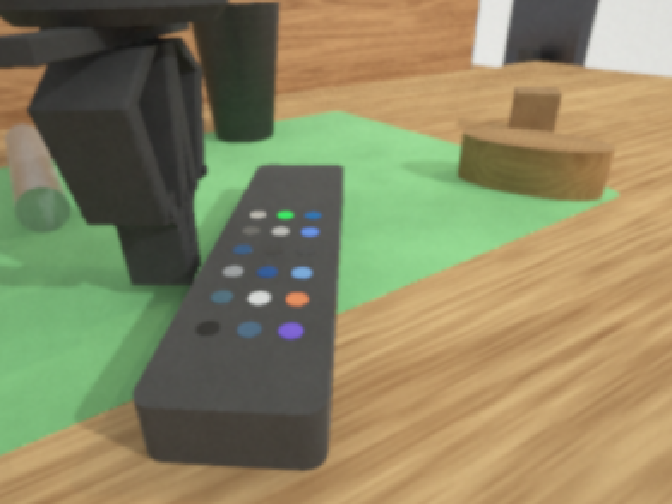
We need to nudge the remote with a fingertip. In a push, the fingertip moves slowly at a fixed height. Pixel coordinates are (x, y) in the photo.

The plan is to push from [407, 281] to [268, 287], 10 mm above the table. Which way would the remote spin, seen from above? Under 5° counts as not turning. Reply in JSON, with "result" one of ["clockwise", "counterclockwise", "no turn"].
{"result": "clockwise"}
